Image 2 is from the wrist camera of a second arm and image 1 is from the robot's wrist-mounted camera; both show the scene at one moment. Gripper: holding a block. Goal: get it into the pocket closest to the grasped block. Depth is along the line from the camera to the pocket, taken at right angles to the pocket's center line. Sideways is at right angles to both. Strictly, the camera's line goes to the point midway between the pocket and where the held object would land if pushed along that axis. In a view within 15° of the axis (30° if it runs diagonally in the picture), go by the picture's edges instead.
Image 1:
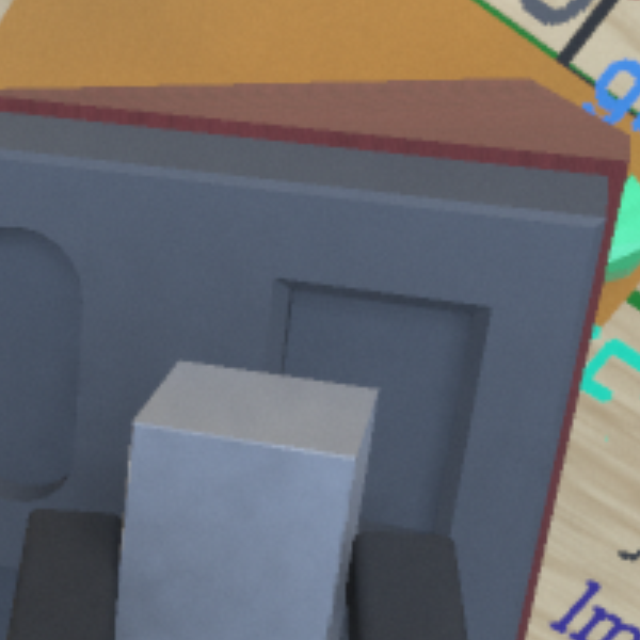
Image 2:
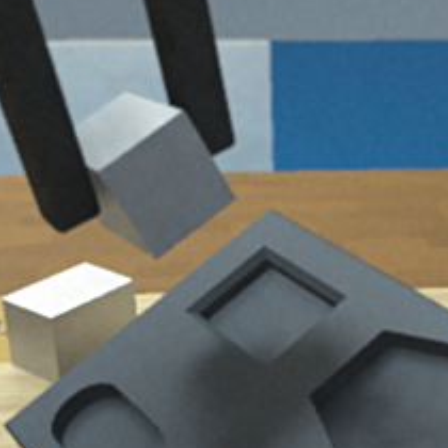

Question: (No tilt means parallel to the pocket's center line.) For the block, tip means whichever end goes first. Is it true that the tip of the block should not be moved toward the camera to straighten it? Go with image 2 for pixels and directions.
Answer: Yes

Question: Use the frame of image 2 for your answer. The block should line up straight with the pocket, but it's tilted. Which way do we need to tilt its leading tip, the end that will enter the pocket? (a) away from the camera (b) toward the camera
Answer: a

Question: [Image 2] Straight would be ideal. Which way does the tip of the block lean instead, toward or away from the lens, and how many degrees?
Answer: Toward the lens, 6.7°

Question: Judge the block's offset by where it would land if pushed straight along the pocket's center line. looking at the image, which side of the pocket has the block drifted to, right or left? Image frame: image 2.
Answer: left

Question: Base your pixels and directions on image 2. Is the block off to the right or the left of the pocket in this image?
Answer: The left
